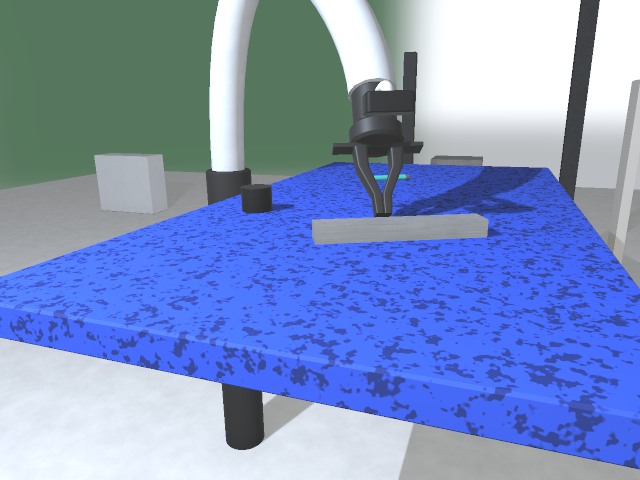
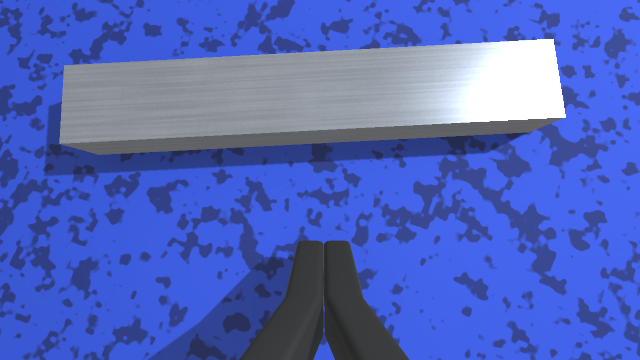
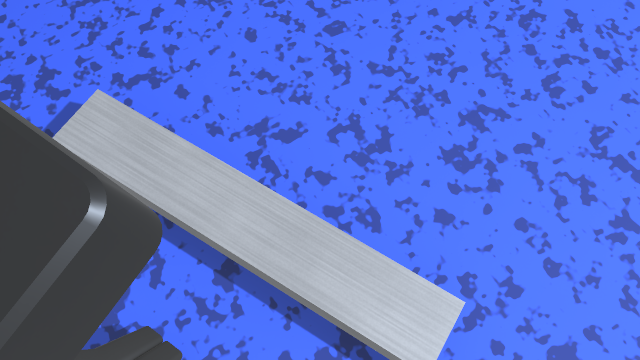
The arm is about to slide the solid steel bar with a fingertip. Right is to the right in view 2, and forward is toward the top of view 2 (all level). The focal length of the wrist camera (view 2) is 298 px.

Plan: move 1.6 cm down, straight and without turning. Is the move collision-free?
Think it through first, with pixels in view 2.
Path of the gripper's tip: (323, 261) to (323, 255)
Height above the table: 1.0 cm to -0.6 cm
After 0.6 cm, a finger hits the table at (305, 277).
Answer: No.

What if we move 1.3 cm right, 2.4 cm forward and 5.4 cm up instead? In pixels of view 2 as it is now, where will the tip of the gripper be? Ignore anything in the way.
(385, 183)

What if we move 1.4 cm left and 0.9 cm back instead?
(288, 286)
